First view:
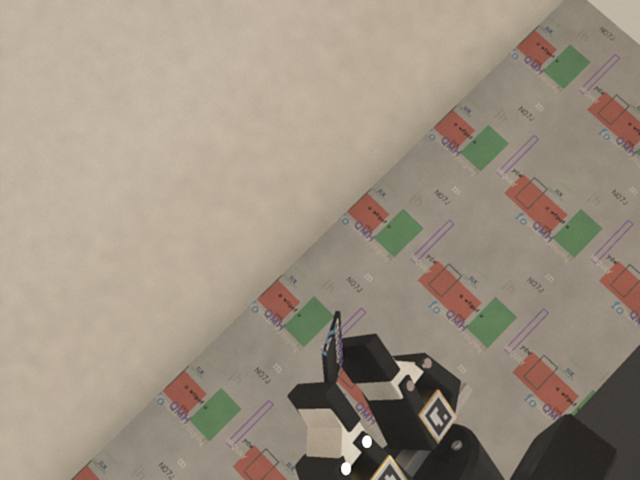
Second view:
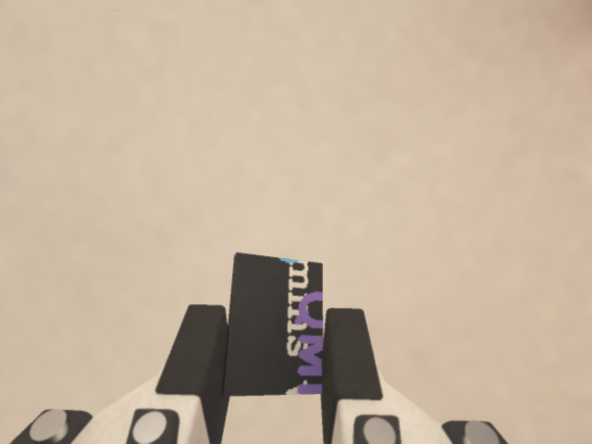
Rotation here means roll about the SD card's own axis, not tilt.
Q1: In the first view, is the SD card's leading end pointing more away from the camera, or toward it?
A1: toward

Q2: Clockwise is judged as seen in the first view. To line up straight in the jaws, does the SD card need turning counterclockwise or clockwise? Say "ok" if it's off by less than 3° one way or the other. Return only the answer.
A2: clockwise

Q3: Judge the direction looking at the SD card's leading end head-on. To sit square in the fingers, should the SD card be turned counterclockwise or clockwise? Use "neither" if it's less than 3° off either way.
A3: clockwise
